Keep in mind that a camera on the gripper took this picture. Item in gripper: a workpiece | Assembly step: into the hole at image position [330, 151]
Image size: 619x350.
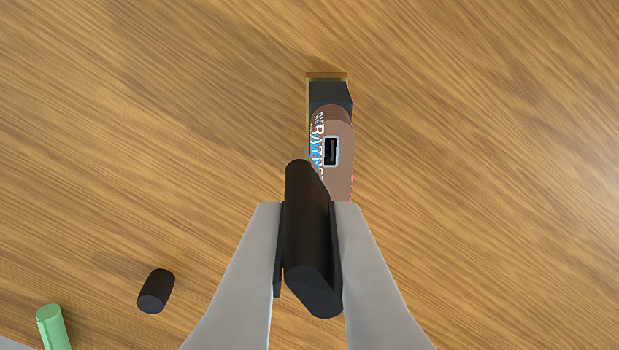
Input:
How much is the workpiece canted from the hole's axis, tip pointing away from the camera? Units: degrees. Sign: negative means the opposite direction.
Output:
-3.4
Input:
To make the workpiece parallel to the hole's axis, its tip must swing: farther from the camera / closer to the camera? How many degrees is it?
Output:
farther, 3.4°
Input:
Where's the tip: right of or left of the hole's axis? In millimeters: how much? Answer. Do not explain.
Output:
left, 9 mm
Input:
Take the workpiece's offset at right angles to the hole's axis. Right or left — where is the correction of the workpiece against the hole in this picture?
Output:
Right
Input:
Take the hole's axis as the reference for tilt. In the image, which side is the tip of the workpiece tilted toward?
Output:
Left
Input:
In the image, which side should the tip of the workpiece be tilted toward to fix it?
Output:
Right
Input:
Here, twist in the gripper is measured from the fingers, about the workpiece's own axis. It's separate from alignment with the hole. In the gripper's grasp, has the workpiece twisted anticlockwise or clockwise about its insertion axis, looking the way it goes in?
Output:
Anticlockwise
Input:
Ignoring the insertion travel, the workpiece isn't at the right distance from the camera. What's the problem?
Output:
It's too close to the camera.
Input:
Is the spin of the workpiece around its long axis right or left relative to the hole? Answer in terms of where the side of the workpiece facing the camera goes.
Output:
left
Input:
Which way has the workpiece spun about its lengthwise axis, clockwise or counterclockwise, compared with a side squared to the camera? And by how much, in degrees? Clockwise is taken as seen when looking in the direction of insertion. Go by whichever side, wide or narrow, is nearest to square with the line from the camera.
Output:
counterclockwise, 26.0°
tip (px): (307, 162)
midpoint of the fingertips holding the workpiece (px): (307, 207)
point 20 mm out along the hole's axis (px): (333, 175)
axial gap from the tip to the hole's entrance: 30 mm
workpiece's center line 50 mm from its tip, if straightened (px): (306, 274)
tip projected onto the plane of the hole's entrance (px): (307, 128)
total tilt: 3.7°
